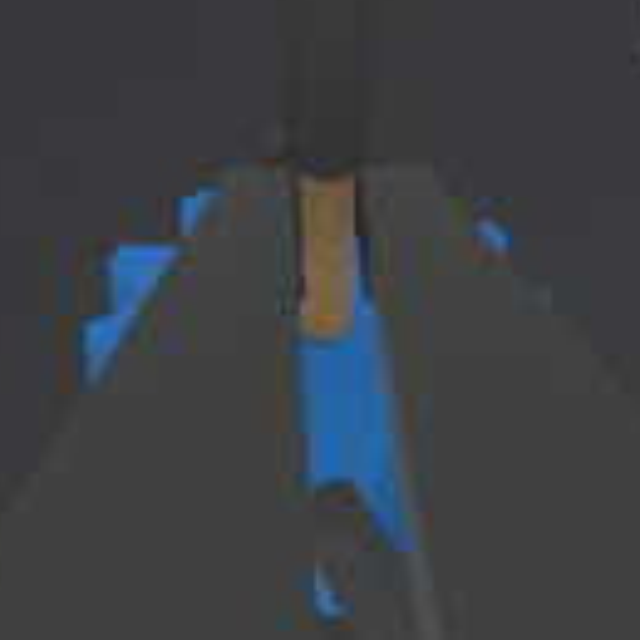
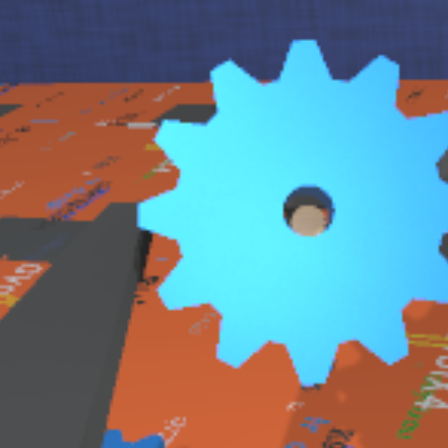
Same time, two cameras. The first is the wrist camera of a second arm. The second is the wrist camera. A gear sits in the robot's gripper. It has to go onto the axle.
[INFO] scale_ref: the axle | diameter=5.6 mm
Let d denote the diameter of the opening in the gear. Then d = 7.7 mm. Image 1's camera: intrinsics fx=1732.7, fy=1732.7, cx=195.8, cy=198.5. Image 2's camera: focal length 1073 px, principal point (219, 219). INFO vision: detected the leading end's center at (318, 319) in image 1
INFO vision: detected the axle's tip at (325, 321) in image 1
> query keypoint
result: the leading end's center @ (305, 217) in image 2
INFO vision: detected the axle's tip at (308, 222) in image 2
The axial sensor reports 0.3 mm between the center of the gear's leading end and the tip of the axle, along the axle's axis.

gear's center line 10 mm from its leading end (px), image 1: (317, 381)
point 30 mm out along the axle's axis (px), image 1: (324, 496)
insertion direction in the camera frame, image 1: [-0.05, -0.75, -0.66]
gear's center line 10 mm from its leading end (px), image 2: (306, 214)
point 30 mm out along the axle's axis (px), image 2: (315, 212)
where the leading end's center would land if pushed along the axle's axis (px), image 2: (305, 217)
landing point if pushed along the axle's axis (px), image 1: (318, 318)
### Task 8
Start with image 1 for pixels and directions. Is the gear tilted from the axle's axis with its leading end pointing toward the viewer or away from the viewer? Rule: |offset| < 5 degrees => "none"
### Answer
none
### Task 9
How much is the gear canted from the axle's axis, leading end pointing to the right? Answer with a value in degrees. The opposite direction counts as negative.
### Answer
0.3
